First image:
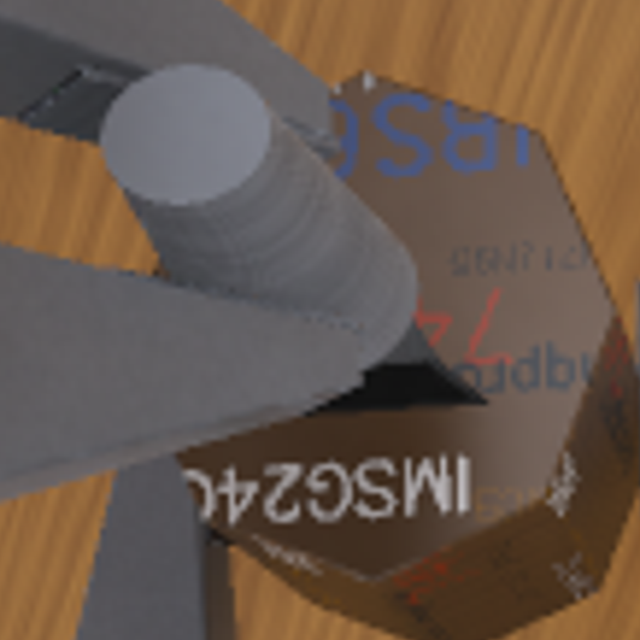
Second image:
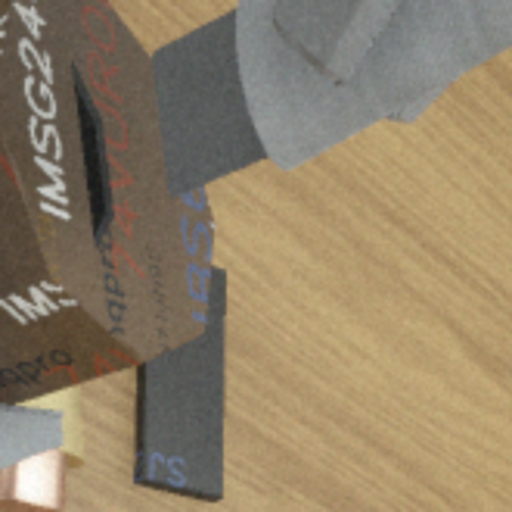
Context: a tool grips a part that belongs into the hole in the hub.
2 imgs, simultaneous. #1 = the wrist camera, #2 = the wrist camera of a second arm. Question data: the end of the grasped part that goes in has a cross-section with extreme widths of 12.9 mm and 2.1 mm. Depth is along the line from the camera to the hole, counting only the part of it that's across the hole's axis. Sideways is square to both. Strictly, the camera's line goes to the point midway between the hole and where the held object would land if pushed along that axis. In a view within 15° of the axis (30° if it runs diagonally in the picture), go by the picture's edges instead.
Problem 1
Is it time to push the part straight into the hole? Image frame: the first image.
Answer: Yes. It's lined up and straight, so guide it straight in.
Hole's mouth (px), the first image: (370, 383)
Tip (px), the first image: (346, 348)
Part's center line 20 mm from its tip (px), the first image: (266, 243)
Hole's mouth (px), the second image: (96, 161)
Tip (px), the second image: (166, 130)
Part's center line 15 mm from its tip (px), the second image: (314, 60)
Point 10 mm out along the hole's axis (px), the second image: (184, 120)
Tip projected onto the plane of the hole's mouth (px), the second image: (96, 163)
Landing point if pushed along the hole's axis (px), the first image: (372, 383)
